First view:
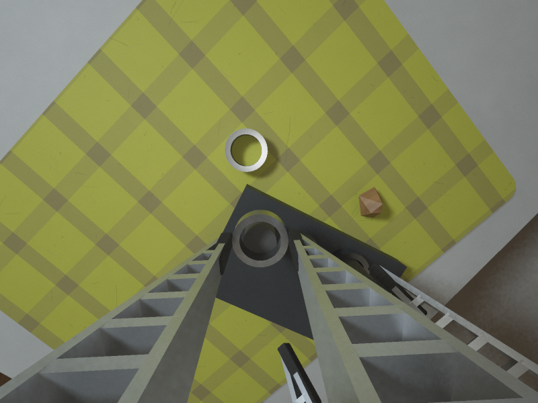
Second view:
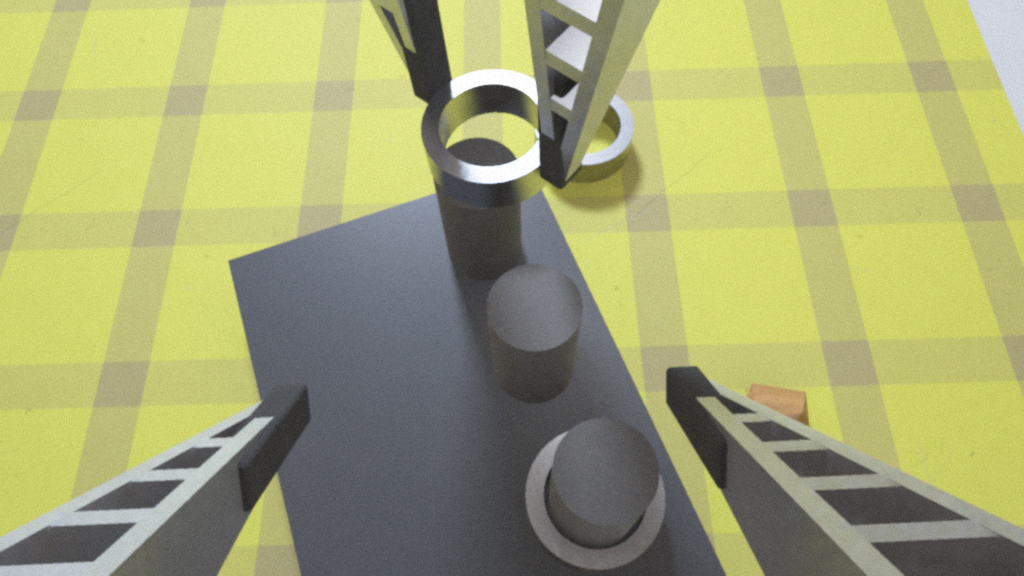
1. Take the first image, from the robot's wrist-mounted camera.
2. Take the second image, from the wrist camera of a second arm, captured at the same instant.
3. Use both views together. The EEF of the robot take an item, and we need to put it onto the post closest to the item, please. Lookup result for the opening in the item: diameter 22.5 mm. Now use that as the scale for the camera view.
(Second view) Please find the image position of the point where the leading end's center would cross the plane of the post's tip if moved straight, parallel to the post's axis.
(494,158)
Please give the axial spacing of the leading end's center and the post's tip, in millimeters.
2.4 mm
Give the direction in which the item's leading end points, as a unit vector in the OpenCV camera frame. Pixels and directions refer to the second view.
[0.05, 0.43, 0.90]
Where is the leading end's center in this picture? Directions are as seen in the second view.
(494,151)
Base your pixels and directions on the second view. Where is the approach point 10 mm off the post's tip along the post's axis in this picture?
(473,145)
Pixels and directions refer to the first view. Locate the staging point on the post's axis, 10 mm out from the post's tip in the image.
(259,249)
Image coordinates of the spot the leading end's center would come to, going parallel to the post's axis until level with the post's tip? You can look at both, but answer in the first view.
(260,233)
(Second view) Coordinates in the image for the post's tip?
(476,172)
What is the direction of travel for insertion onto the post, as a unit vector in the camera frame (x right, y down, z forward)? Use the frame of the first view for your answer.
[-0.04, -0.19, 0.98]
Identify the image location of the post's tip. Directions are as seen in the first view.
(259,242)
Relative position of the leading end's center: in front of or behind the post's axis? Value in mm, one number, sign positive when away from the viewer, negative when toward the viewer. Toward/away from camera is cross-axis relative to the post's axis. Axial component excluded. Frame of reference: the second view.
3.5
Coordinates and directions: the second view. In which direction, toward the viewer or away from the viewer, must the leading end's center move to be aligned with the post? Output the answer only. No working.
toward
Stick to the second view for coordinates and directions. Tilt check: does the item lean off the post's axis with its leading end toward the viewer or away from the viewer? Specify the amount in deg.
0 degrees
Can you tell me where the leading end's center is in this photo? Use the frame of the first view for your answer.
(260,235)
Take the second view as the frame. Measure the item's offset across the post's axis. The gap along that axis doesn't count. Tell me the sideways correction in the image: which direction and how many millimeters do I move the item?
Left, 4.5 mm
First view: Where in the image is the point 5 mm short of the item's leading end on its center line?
(260,238)
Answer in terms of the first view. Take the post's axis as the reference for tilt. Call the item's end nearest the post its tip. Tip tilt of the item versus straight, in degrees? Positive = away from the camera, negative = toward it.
-2°
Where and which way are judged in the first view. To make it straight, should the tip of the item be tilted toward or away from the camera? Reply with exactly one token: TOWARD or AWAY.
AWAY
